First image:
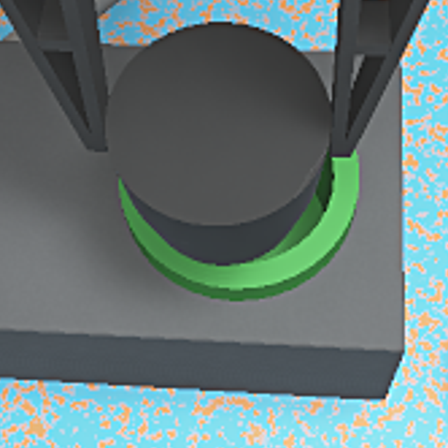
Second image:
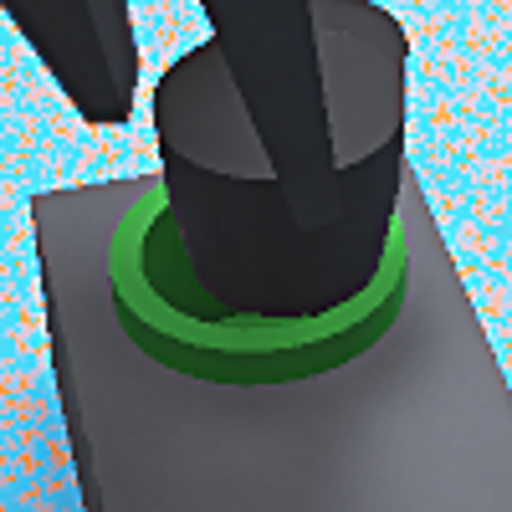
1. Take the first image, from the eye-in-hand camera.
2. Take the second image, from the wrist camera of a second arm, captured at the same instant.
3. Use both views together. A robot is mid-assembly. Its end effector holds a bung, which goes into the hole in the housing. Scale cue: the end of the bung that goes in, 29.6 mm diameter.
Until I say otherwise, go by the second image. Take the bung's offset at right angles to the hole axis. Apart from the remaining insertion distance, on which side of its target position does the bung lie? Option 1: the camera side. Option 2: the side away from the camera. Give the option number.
1
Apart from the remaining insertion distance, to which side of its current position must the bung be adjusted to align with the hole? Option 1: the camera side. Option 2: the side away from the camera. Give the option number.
2
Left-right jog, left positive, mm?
3.7 mm
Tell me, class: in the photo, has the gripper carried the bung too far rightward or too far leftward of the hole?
It has carried it too far rightward.
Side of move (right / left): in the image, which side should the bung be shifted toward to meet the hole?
Left
